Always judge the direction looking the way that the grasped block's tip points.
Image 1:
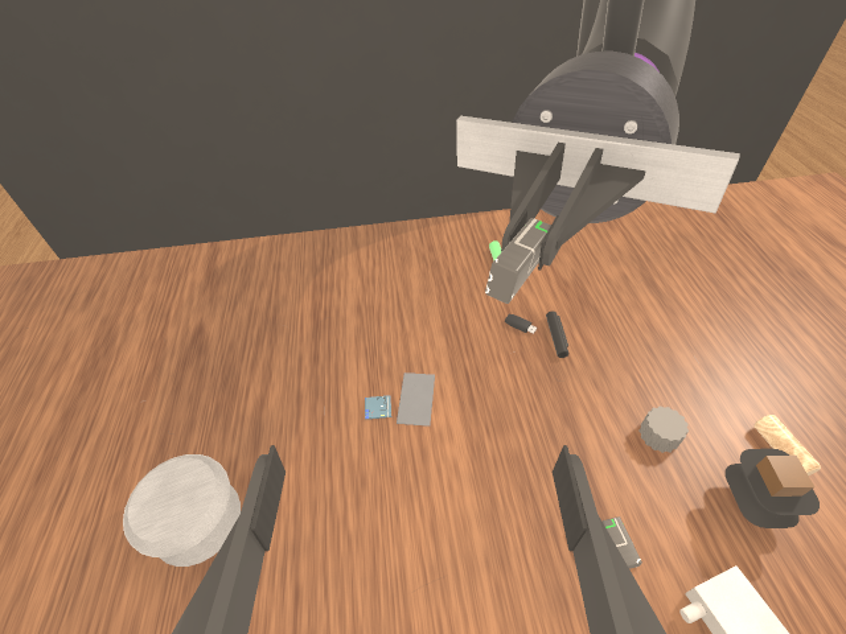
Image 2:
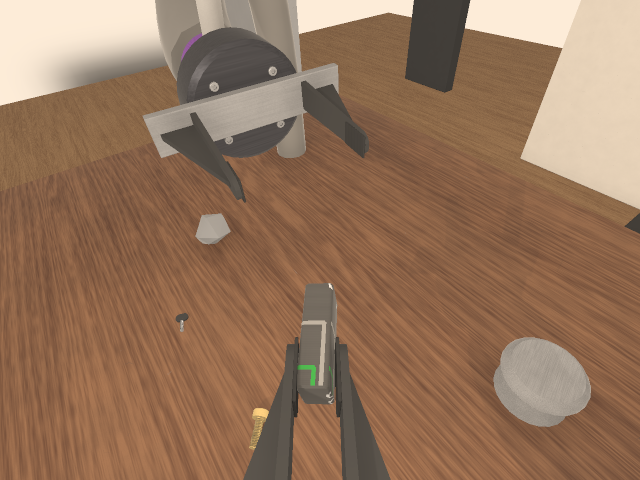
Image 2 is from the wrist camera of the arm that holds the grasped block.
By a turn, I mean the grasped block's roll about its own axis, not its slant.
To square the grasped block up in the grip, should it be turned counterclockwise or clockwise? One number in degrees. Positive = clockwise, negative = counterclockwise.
8
